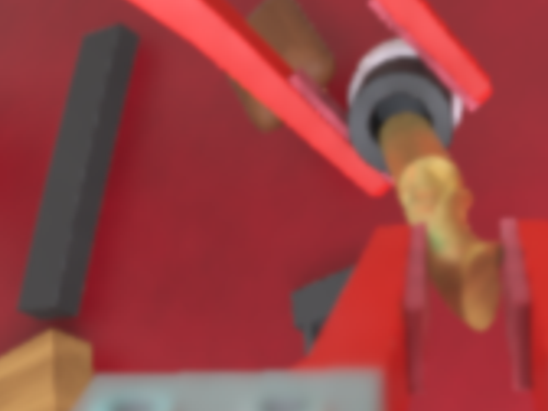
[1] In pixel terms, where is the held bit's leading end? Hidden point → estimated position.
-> (406, 138)
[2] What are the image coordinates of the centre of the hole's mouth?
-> (400, 125)
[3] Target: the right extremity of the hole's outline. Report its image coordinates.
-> (431, 125)
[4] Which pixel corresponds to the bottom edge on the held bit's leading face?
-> (406, 159)
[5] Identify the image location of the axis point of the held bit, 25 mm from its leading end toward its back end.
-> (423, 173)
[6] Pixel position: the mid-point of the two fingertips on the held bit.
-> (465, 258)
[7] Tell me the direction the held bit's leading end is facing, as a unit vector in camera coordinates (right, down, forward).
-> [-0.11, -0.28, 0.95]
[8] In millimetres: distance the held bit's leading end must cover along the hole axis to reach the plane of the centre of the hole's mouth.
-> Unclear from nearly end-on: roughly 1 to 23 mm. A side view would help.
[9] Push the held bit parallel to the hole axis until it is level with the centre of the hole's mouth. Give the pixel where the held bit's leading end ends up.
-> (407, 129)
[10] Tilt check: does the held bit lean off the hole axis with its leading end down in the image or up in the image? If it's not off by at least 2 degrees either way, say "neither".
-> neither
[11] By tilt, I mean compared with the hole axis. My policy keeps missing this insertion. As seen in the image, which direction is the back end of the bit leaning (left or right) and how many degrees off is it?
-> Right, 8.3 degrees
